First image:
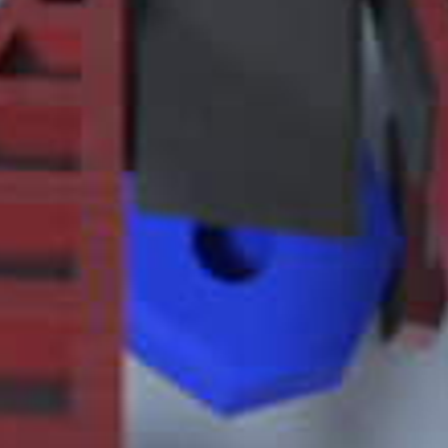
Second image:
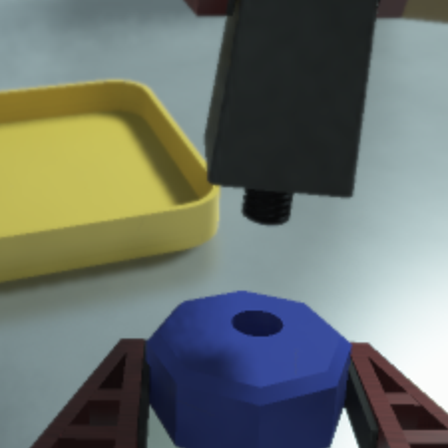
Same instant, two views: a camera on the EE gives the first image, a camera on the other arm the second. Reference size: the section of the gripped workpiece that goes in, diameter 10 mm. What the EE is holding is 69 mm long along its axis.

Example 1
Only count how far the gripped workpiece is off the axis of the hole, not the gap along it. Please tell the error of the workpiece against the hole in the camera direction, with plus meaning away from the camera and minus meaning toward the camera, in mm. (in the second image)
-1.4 mm
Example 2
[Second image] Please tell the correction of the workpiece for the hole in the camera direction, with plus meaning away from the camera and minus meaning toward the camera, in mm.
+1.4 mm
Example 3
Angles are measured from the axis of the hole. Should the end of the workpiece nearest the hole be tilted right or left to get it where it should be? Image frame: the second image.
right
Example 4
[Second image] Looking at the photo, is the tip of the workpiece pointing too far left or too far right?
It's pointing too far left.
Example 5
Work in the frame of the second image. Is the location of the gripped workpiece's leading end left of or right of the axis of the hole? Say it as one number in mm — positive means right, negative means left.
0.3
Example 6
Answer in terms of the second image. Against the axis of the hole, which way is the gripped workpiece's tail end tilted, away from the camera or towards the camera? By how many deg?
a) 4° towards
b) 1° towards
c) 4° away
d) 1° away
a
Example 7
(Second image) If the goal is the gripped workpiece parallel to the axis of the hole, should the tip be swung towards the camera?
yes
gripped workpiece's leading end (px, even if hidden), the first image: [248, 158]
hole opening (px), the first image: [231, 240]
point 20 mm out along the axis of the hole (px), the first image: [244, 184]
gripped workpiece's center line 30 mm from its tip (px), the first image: [252, 30]
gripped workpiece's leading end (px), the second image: [265, 215]
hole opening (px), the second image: [257, 323]
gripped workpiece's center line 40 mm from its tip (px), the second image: [297, 13]
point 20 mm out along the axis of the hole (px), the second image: [262, 234]
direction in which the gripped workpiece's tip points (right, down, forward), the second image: [-0.11, 0.92, 0.37]
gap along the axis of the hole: 24.8 mm
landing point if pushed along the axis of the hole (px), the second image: [258, 326]
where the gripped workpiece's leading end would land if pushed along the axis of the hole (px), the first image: [231, 229]
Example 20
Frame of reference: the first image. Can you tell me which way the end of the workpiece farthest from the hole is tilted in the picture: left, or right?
Left
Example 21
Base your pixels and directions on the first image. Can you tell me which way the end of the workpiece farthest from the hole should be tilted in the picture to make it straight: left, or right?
Right
